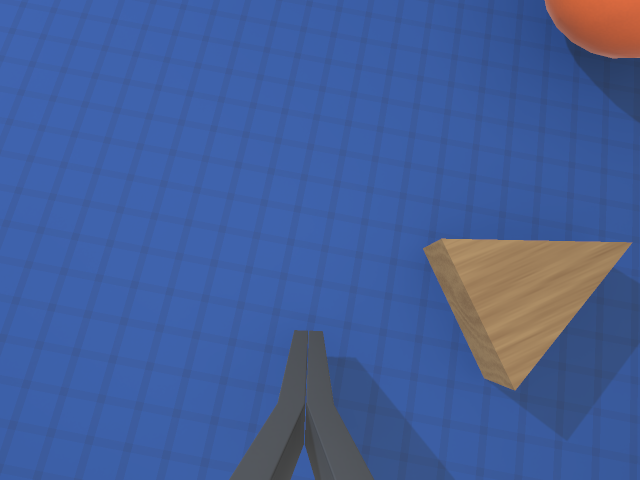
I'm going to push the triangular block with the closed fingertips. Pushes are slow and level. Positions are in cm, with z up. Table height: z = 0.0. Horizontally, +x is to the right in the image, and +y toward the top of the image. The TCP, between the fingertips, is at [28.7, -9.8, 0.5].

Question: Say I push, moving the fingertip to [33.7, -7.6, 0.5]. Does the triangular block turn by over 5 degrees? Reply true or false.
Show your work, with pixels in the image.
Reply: The push goes from [307, 348] to [462, 275].
In the image, it goes mostly right.
The center of mass is at [513, 289]. Projected to the push's height, it's at [507, 289].
The push's line passes above the center of mass.
Pushing right, above the center of mass, turns it clockwise.
Answer: true
